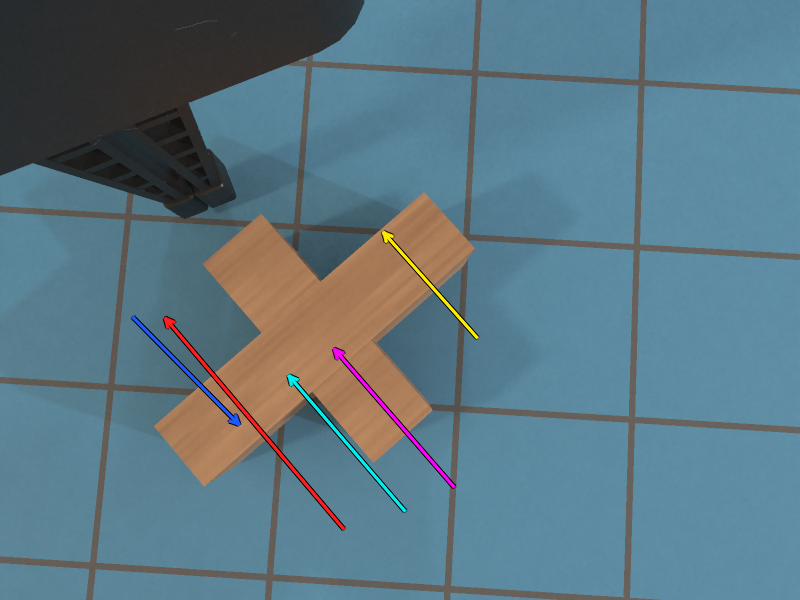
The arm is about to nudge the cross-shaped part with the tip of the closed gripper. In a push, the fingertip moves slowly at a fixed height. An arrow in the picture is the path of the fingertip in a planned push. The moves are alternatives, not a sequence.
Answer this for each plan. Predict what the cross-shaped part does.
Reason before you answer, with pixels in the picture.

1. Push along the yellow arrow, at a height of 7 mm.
Center of mass: (324, 338)
Path: (476, 337) to (383, 232)
Looking along the push, its line passes 33 mm right of the center of mass.
Pushing on the right turns it counterclockwise.
Answer: It slides, and turns counterclockwise by about 35° (seen from above).

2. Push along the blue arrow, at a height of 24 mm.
Center of mass: (324, 338)
Path: (133, 317) to (238, 424)
Looking along the push, its line passes 31 mm right of the center of mass.
Pushing on the right turns it counterclockwise.
Answer: It slides, and turns counterclockwise by about 25° (seen from above).
